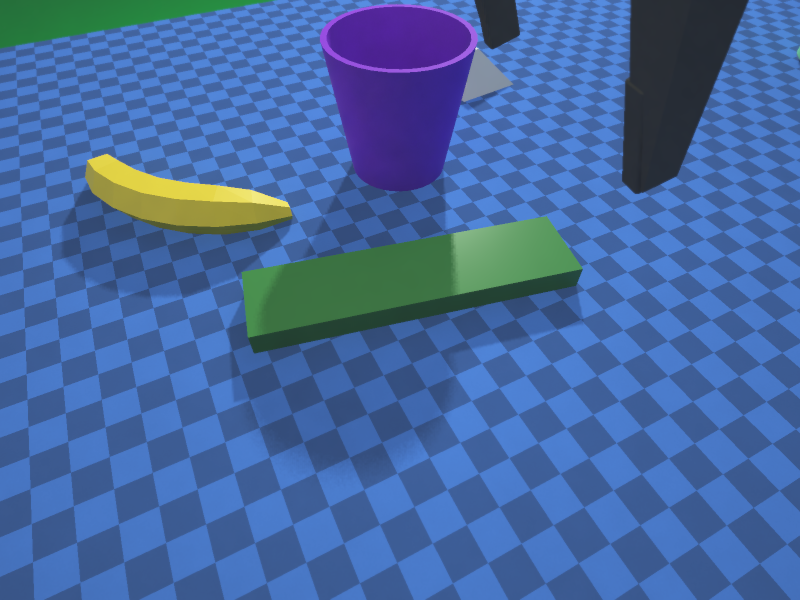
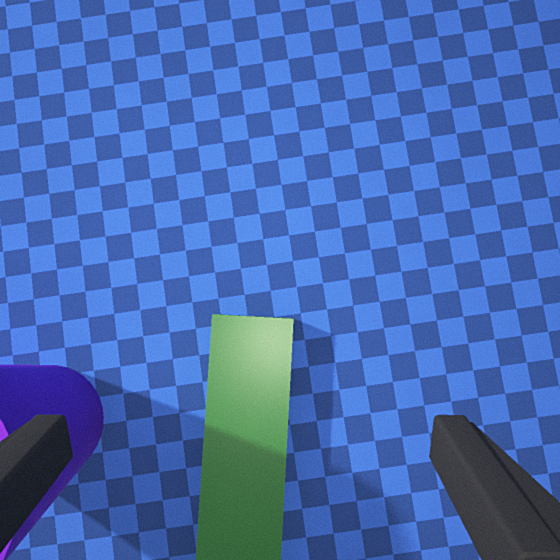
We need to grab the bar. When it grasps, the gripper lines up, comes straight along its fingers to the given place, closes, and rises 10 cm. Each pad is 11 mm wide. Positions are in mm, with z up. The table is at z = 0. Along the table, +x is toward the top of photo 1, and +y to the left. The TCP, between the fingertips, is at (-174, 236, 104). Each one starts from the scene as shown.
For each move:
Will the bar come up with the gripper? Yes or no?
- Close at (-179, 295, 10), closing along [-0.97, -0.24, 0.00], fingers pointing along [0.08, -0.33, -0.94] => Yes
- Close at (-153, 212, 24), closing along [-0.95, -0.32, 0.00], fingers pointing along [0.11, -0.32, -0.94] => No
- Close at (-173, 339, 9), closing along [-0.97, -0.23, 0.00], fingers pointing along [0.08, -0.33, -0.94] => Yes
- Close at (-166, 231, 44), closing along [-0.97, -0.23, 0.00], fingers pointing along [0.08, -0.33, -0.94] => No
